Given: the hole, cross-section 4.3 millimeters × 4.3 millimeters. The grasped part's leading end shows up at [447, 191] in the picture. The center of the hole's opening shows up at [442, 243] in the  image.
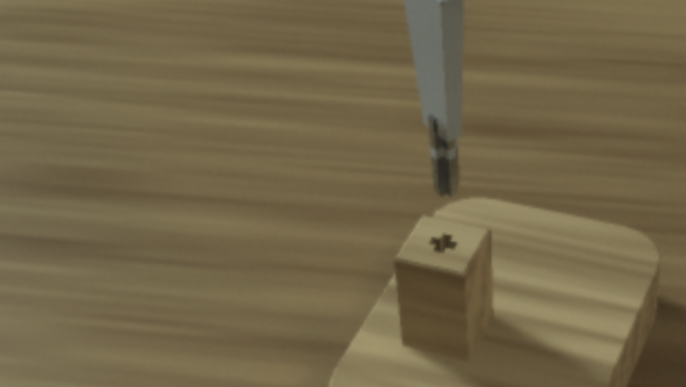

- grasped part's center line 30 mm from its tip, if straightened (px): [436, 6]
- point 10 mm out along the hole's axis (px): [439, 190]
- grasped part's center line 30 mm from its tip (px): [434, 13]
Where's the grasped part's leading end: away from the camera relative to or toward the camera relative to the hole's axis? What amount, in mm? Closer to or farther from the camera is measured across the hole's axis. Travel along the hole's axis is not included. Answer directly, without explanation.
away, 0.2 mm
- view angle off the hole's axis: 51°
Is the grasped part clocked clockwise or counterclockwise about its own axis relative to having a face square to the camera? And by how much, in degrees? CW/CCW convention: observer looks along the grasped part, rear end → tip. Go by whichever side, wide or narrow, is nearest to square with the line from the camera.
Hard to tell from this view: somewhere between 12° counterclockwise and 45° counterclockwise. A closer look or another angle would help.
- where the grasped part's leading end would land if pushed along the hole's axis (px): [450, 241]
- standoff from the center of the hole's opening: 9.5 mm
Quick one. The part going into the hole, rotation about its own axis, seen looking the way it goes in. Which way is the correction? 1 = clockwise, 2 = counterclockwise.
2
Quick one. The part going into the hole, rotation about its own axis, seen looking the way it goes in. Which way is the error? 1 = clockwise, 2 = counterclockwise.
1
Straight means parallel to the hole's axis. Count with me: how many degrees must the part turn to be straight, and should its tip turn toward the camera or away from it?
3 degrees, toward the camera.
